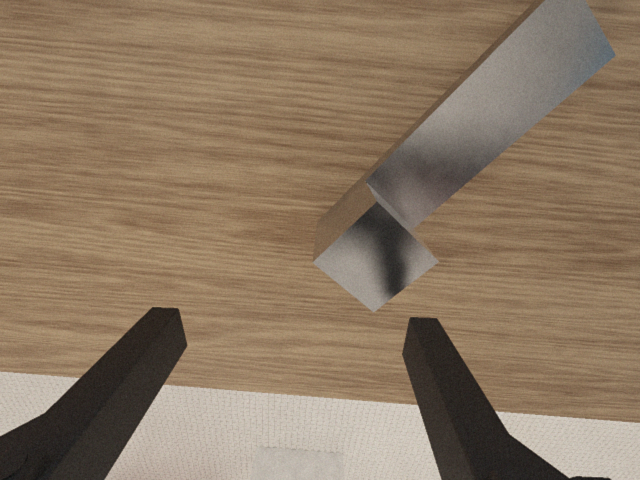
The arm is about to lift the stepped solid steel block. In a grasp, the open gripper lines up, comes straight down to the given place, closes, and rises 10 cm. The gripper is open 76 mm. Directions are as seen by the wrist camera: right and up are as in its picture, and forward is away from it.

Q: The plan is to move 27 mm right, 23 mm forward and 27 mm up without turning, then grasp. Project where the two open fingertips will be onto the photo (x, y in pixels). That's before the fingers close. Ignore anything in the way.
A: (272, 248) and (451, 254)

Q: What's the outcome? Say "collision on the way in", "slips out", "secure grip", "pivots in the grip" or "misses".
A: secure grip

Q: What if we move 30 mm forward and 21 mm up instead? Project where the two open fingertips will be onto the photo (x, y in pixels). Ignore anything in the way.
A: (216, 261) and (384, 267)
